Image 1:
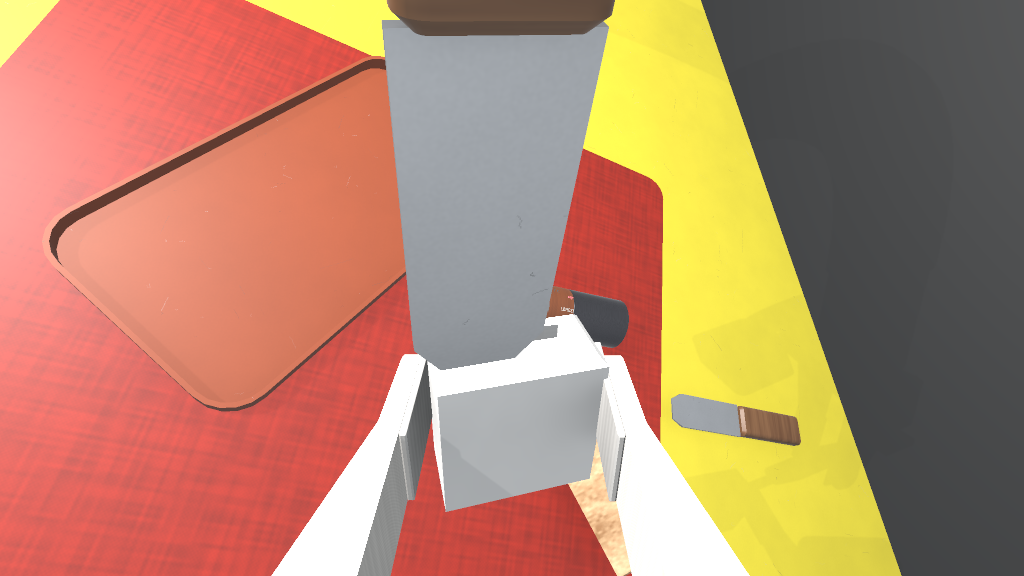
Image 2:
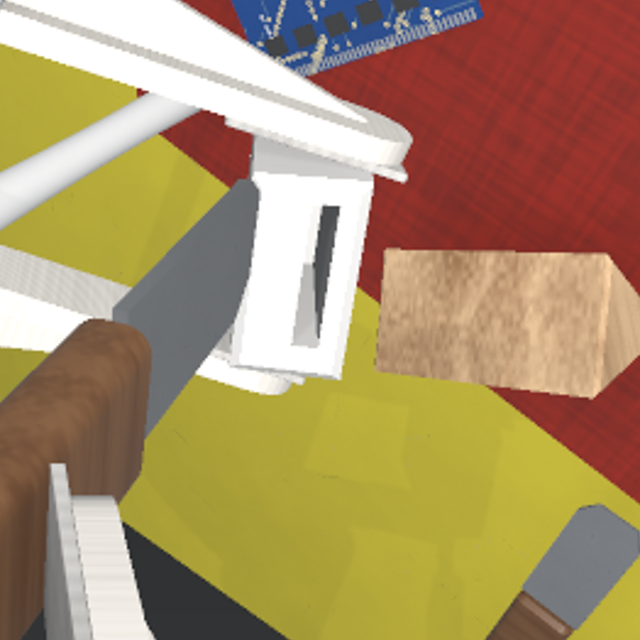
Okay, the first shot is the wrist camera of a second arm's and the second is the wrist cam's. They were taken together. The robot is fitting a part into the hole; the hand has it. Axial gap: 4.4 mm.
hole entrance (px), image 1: (505, 338)
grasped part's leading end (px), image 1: (477, 362)
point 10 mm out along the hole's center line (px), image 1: (507, 300)
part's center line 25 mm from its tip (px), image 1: (483, 268)
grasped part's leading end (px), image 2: (252, 233)
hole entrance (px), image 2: (314, 278)
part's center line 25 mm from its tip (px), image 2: (203, 291)
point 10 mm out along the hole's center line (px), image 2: (316, 304)
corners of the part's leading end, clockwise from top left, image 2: (254, 191), (260, 192), (249, 275), (243, 274)
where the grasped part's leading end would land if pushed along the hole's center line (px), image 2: (252, 223)
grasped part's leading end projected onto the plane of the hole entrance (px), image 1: (478, 379)

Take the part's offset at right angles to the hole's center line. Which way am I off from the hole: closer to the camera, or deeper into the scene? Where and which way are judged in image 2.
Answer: Closer to the camera.

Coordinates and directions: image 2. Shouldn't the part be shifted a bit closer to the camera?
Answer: No

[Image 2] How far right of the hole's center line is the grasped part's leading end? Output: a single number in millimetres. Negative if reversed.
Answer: -9.8

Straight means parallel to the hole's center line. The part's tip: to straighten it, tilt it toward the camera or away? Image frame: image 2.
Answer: Toward, by 2°.

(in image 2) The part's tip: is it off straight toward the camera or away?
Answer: Away, by 2°.

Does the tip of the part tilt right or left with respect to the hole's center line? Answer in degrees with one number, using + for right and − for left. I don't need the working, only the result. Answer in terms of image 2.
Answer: 14

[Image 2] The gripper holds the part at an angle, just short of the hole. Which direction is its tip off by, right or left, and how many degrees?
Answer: Right, 14 degrees

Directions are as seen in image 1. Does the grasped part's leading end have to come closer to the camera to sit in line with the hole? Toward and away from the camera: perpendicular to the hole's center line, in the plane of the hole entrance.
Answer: no

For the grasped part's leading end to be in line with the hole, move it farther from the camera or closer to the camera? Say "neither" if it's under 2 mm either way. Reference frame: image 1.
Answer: farther
